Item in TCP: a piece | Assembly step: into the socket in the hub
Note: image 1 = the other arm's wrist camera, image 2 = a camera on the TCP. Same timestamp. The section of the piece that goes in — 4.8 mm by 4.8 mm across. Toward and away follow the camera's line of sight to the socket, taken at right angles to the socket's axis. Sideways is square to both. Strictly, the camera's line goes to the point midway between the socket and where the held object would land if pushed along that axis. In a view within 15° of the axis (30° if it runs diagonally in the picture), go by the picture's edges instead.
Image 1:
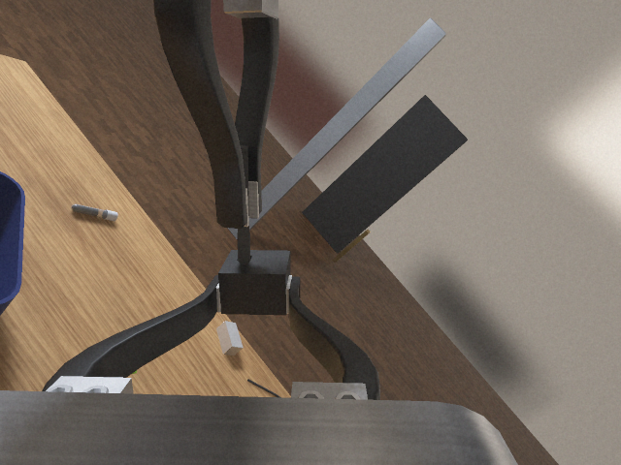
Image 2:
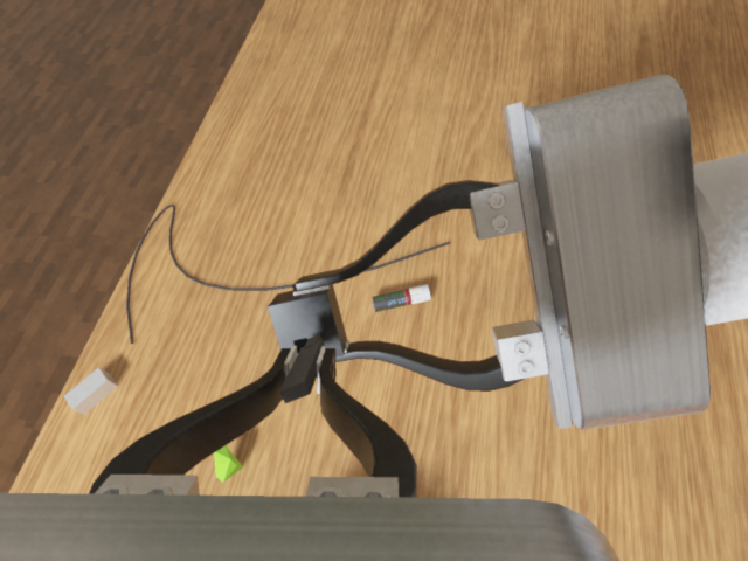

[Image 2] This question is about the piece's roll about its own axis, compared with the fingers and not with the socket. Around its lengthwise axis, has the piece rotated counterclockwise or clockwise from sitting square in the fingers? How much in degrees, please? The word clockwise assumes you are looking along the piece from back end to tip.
Counterclockwise, 23°
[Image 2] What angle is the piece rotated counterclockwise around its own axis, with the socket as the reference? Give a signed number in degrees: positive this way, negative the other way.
10
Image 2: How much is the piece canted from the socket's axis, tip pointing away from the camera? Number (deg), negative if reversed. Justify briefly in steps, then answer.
If it were straight, the piece would be seen about 23° from end-on
It's seen about 21° from end-on
Its back end leans 23 - 21 = 2° toward the camera, so its tip points away from the camera
So: 2
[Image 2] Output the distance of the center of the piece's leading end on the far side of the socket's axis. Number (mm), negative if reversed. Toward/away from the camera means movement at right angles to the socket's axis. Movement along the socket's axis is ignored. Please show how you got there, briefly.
Image 2: tip at x=317, y=340, socket at x=302, y=345
Image 1: tip at x=244, y=262, socket at x=244, y=257
Let g be the gap along the axis, d the offset away from image 2's camera, and s the offset to the right in image 2
s ≈ 4.4 mm
In image 2 it looks -3.9 mm out along the axis: 0.4 g + 0.91 d - 0.03 s = -3.9
In image 1 it looks -1.8 mm out along the axis: 0.92 g + 0.29 d - 0.27 s = -1.8
Solving: g = 0.7 mm, d = -4.5 mm
So: -4.5
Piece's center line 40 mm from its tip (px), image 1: x=242, y=159
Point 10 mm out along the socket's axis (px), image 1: x=243, y=234
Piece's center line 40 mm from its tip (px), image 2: x=297, y=386
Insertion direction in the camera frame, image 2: [0.02, -0.25, 0.97]
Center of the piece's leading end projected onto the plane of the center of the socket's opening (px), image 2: x=317, y=339
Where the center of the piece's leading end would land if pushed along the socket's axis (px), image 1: x=244, y=264
